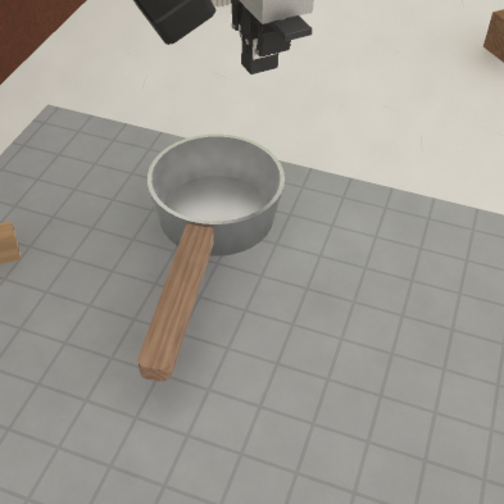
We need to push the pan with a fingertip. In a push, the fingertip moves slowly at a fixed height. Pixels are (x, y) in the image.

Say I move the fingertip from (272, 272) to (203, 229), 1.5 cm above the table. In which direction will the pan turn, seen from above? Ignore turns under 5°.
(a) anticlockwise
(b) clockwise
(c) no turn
b
